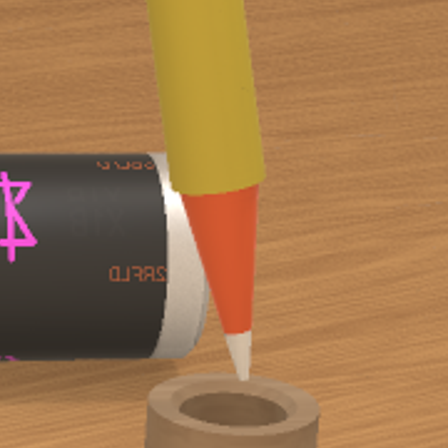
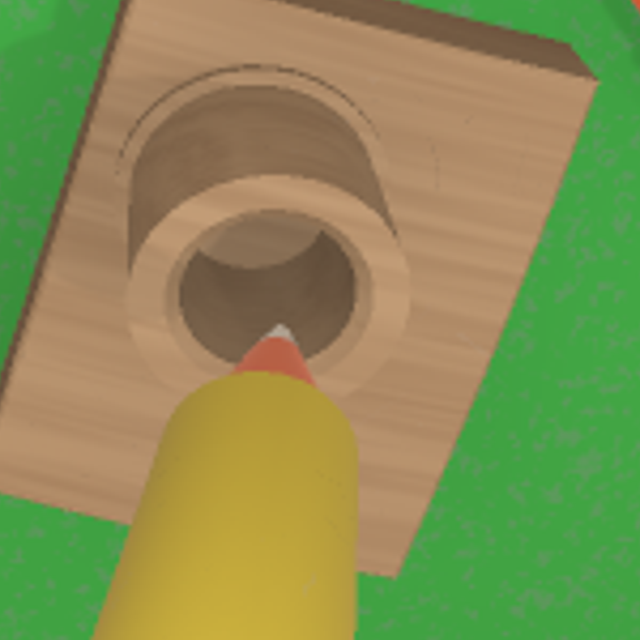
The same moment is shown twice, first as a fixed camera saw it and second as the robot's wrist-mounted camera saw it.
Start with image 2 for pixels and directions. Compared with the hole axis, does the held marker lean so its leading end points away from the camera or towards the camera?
away
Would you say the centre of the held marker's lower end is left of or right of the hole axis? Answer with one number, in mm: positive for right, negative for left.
0.7
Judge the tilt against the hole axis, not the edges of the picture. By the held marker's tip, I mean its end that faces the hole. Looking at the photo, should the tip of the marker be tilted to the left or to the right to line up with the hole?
To the left.
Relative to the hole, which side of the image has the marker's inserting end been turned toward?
Right
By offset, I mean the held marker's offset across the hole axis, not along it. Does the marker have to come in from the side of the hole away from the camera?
Yes
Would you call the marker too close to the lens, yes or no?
No
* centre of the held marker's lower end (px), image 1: (244, 379)
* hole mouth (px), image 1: (233, 403)
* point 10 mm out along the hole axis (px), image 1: (237, 353)
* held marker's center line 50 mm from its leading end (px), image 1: (210, 121)
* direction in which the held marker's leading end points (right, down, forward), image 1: [0.12, 0.98, 0.14]
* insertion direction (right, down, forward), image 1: [-0.08, 0.97, 0.21]
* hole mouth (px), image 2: (269, 301)
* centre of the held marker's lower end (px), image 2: (280, 332)
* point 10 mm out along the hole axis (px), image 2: (275, 341)
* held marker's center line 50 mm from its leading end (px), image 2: (249, 511)
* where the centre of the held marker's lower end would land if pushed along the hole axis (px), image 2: (277, 311)
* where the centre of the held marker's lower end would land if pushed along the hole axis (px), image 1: (242, 405)
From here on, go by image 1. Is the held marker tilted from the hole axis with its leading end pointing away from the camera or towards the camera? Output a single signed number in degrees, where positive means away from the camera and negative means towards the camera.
-4
